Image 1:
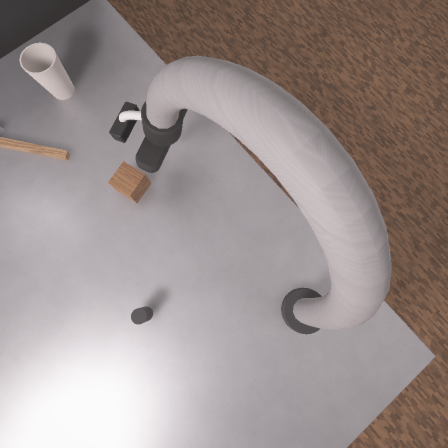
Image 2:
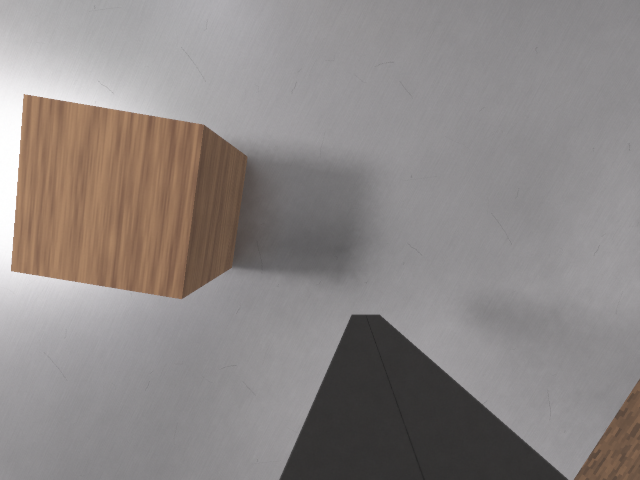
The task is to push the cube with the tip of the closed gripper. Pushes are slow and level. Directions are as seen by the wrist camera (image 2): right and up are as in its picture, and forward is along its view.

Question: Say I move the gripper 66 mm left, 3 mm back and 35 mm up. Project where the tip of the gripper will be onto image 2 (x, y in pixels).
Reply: (165, 224)

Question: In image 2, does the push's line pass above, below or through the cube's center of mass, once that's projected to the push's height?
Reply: Through it

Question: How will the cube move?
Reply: It slides along with almost no turn.

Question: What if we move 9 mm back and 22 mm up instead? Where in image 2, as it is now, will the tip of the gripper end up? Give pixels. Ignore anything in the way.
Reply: (368, 265)
